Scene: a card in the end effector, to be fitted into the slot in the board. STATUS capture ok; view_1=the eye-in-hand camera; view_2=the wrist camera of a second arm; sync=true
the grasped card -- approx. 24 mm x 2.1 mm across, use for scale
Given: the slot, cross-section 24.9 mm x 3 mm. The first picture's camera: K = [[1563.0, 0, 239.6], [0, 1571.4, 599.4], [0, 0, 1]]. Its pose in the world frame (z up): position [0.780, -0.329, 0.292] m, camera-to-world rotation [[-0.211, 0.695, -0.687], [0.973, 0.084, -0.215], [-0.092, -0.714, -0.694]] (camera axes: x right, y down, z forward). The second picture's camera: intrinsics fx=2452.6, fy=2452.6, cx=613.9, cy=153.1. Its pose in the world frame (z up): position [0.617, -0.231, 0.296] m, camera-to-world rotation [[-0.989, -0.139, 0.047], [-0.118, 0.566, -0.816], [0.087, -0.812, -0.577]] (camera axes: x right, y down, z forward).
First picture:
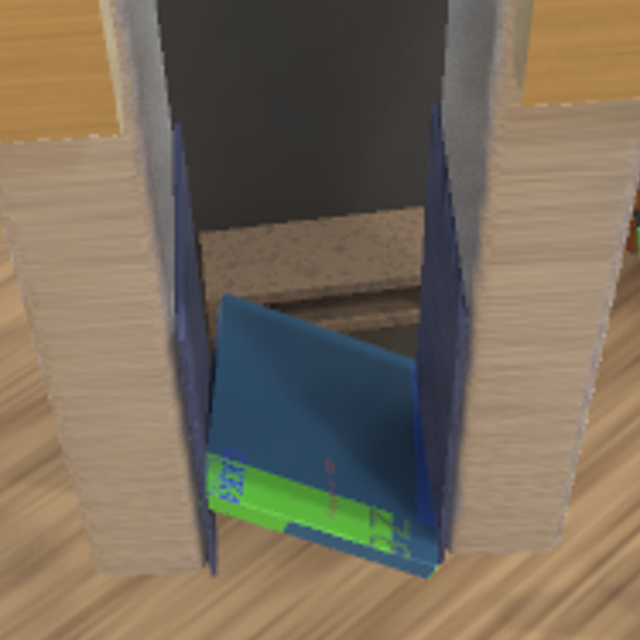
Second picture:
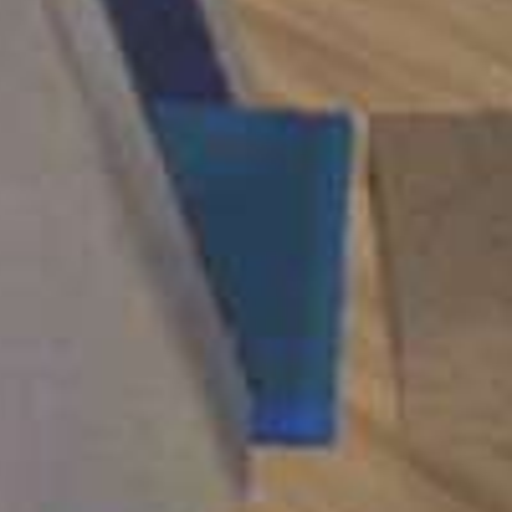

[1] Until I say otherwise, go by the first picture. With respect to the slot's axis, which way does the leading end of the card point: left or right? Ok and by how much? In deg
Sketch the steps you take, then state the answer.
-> Leading end at x=325, y=335
30 mm back along its center line: x=318, y=522
If it were straight, that would be at x=358, y=517
The difference has a component of 40.1 px left
At about 10.56 px/mm, that's 40.1 / 10.56 = 3.8 mm
Its tail end leans asin(3.8 / 30) = 7° that way, so its leading end points right
Answer: Right, 7 deg
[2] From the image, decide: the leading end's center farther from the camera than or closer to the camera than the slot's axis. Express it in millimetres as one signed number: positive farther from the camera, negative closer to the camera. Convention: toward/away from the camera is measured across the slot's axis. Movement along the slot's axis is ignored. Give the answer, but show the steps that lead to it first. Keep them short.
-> The first picture: leading end at x=325, y=335, slot at x=336, y=309
The second picture: leading end at x=343, y=274, slot at x=385, y=271
Let g be the gap along the axis, d the offset away from the first picture's camera, and s the offset to the right in the first picture
s ≈ -1.8 mm
In the first picture it looks 2.5 mm out along the axis: 0.56 g + 0.83 d + 0.01 s = 2.5
In the second picture it looks 2.8 mm out along the axis: 1.0 g + 0.05 d - 0.07 s = 2.8
Solving: g = 2.6 mm, d = 1.3 mm
Answer: 1.3
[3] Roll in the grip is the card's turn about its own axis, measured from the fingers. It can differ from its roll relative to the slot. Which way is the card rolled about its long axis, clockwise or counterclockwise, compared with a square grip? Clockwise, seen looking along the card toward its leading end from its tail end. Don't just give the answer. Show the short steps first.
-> Across its leading end, its midline runs from x=221, y=299 to x=425, y=371
Square in the fingers, that would run from x=215, y=337 to x=436, y=333
So it's rolled about 25° clockwise
Answer: Clockwise
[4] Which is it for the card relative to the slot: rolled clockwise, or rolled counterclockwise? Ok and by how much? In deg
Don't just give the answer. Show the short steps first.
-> Across its leading end, its midline runs from x=221, y=299 to x=425, y=371
Matched to the slot, that would run from x=215, y=340 to x=436, y=331
So it's rolled about 26° clockwise
Answer: Clockwise, 26 deg
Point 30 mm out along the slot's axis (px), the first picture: x=371, y=485
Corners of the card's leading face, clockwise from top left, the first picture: x=225, y=291, x=429, y=364, x=421, y=378, x=218, y=306
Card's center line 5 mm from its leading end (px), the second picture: x=268, y=272
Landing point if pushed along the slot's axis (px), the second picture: x=382, y=273
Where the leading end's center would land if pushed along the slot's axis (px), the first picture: x=322, y=322
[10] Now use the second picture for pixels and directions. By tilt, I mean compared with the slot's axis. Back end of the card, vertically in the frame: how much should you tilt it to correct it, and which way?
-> 4°, down
